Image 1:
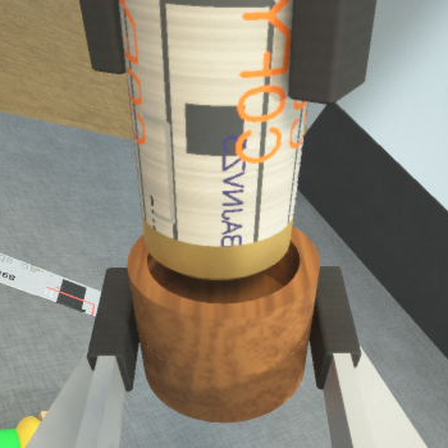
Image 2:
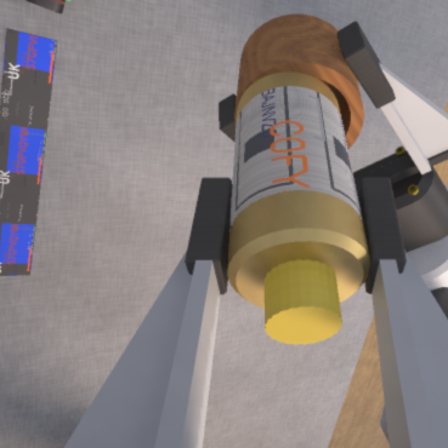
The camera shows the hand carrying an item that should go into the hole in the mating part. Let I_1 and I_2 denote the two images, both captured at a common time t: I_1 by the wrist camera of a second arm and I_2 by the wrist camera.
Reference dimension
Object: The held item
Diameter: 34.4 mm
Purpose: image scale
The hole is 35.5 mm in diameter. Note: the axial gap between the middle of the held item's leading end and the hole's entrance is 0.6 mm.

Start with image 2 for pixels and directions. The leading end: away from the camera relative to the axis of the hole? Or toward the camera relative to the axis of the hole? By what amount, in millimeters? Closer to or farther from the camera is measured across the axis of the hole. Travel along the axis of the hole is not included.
Toward, 3.5 mm
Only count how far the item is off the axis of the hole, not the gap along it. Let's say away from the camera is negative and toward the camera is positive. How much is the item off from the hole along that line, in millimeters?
+3.5 mm
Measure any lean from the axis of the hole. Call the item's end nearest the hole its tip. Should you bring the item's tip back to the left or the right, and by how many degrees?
The right, 1.6°
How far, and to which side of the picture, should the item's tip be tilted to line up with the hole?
1.6° to the right
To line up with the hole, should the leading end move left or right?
Right
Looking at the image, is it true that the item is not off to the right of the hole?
Yes
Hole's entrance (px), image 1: (223, 255)
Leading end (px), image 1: (217, 242)
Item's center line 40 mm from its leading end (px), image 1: (219, 59)
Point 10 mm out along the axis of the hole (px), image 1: (223, 217)
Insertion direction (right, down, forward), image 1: [0.00, 0.77, 0.64]
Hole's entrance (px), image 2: (299, 121)
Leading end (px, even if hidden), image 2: (288, 114)
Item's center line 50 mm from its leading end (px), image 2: (296, 226)
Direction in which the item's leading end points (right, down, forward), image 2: [-0.07, -0.74, 0.67]
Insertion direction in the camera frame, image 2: [-0.05, -0.74, 0.67]
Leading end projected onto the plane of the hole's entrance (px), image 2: (288, 113)
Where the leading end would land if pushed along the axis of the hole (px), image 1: (217, 244)
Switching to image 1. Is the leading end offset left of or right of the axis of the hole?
Left
